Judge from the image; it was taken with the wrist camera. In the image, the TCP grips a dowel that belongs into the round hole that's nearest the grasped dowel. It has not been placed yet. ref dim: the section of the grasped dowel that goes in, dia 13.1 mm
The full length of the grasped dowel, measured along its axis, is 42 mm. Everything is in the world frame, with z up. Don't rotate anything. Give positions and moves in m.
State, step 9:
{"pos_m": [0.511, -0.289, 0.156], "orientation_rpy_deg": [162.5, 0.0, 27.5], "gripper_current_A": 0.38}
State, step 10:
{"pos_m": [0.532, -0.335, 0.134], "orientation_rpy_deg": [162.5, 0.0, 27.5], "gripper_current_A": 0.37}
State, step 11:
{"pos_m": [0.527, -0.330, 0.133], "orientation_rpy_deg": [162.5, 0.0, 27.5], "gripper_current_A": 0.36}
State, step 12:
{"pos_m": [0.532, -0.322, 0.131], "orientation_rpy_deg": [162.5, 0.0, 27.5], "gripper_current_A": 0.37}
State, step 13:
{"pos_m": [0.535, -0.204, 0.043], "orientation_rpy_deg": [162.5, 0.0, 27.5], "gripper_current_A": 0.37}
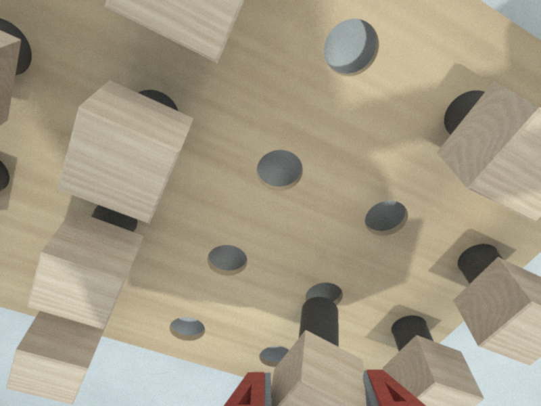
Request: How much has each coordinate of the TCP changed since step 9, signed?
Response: [0.024, 0.085, -0.113]
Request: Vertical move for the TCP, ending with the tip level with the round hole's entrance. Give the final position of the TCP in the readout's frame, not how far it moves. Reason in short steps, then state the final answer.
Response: Now at [0.535, -0.204, 0.043]
Move by [0.000, 0.000, -0.003]
x: 0.535 + 0.000 = 0.535
y: -0.204 + 0.000 = -0.204
z: 0.043 - 0.003 = 0.040
Answer: [0.535, -0.204, 0.040]
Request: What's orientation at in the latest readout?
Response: [162.5, 0.0, 27.5]
